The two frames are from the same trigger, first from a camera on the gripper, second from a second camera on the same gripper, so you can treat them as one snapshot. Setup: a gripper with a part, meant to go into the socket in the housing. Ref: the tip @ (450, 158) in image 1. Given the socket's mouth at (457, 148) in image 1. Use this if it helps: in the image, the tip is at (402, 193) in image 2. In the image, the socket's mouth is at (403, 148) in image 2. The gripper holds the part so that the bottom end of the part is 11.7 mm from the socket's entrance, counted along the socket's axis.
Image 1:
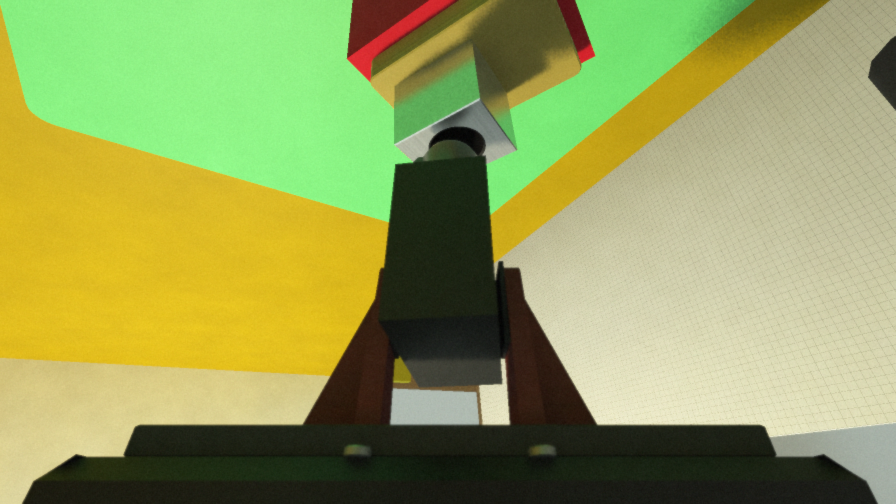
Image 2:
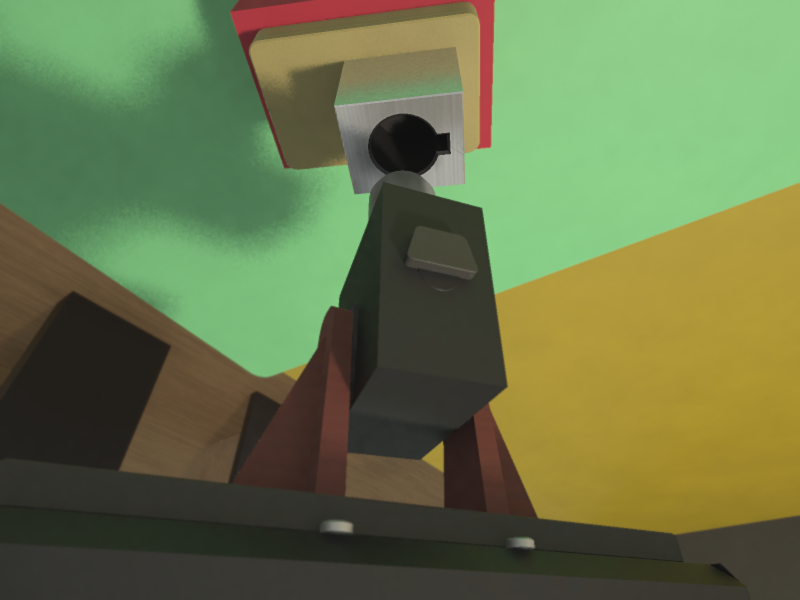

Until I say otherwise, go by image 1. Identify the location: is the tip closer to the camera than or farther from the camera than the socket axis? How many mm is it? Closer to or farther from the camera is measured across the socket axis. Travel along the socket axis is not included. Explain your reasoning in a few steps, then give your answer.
Image 1: tip at (450, 158), socket at (457, 148)
Image 2: tip at (402, 193), socket at (403, 148)
Let g be the gap along the axis, d the offset away from image 1's camera, and s the offset to the right in image 1
s ≈ -2.7 mm
In image 1 it looks 3.4 mm out along the axis: 0.73 g + 0.69 d + 0.01 s = 3.4
In image 2 it looks 12.6 mm out along the axis: 0.5 g - 0.81 d - 0.31 s = 12.6
Solving: g = 11.6 mm, d = -7.3 mm
Final answer: closer, 7.3 mm
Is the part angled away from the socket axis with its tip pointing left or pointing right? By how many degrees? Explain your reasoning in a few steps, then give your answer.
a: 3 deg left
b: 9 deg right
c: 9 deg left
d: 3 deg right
Tip at (450, 158)
50 mm back along its center line: (450, 284)
If it were straight, that would be at (461, 291)
The difference has a component of 9.6 px left
At about 3.57 px/mm, that's 9.6 / 3.57 = 2.7 mm
Its tail end leans asin(2.7 / 50) = 3° that way, so its tip points right
Final answer: d
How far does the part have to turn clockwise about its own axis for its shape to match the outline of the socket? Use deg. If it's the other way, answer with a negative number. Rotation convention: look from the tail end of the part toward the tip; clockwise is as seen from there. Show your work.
Across its tip, its midline runs from (423, 161) to (478, 156)
Matched to the socket, that would run from (427, 169) to (474, 147)
So it's rolled about 25° clockwise
Final answer: -25
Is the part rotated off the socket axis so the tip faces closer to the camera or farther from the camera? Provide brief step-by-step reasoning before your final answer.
If it were straight, the part would be seen about 48° from end-on
It's seen about 42° from end-on
Its tail end leans 48 - 42 = 6° closer to the camera, so its tip points farther from the camera
Final answer: farther
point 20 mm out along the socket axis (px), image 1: (461, 190)
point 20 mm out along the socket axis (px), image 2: (403, 186)
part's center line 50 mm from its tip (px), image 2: (402, 337)
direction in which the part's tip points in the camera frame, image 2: [0.00, -0.82, 0.58]
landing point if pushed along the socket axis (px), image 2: (402, 171)
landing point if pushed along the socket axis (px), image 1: (448, 134)
